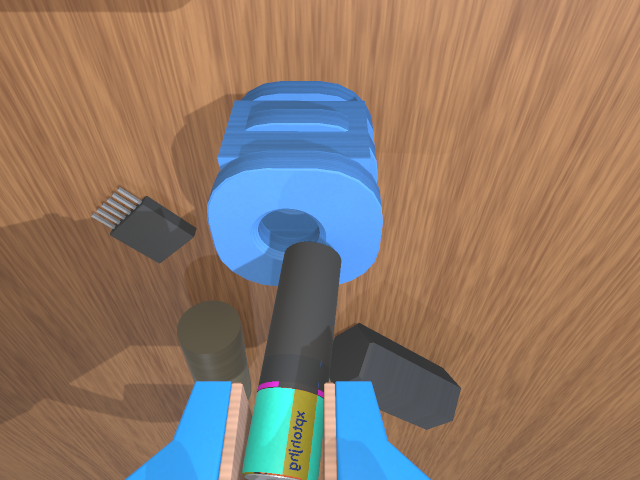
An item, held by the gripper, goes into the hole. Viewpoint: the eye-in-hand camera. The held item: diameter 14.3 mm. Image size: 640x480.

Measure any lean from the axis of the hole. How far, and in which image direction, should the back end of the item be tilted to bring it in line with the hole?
5° to the right
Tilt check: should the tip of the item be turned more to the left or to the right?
left
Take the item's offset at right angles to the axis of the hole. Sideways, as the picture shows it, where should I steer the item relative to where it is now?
Further left
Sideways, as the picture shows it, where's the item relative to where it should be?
Too far right
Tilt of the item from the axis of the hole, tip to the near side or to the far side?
Near side
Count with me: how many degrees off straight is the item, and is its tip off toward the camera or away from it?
8 degrees, toward the camera.
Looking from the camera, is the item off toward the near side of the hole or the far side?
Far side
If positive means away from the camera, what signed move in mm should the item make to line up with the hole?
-5.5 mm
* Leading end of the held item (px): (312, 257)
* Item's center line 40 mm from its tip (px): (287, 425)
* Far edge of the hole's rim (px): (287, 257)
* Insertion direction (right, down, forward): [0.02, -0.73, 0.69]
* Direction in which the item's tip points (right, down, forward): [0.12, -0.81, 0.57]
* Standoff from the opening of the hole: 1.2 mm
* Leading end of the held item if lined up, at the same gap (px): (288, 240)
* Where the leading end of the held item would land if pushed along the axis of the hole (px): (313, 253)
